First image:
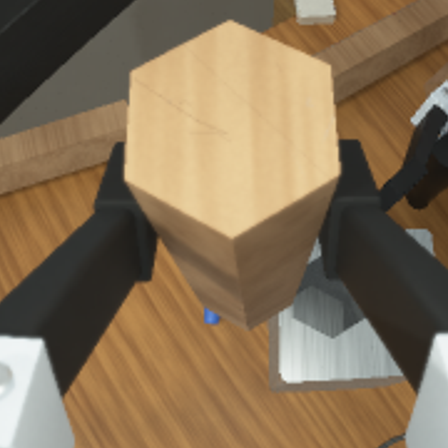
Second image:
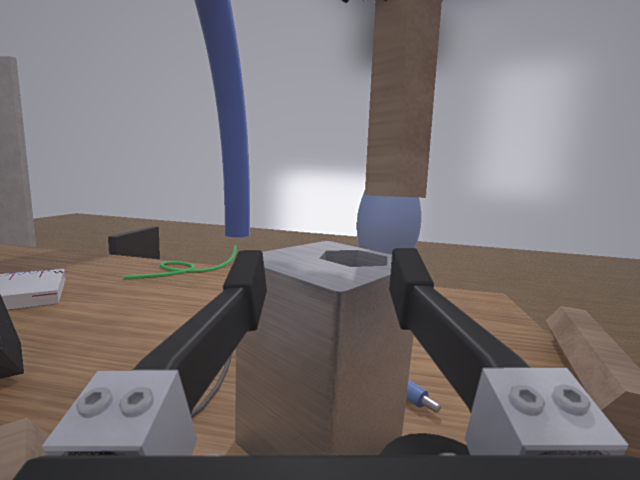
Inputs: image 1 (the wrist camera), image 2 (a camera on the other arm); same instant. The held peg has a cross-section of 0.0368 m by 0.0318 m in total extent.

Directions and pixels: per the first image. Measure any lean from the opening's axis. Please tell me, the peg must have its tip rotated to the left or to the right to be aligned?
To the left.
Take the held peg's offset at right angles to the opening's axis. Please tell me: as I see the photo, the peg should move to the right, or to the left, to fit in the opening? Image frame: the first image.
To the right
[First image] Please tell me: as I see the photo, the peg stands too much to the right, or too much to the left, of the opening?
Too much to the left
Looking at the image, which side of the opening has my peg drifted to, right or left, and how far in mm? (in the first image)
Left, 34.7 mm
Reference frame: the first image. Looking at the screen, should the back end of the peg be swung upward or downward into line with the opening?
upward
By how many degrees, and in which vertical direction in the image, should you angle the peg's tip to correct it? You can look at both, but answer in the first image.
2.7° down
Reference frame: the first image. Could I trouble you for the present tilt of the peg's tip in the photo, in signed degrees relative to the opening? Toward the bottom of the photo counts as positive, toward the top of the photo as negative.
-2.7°
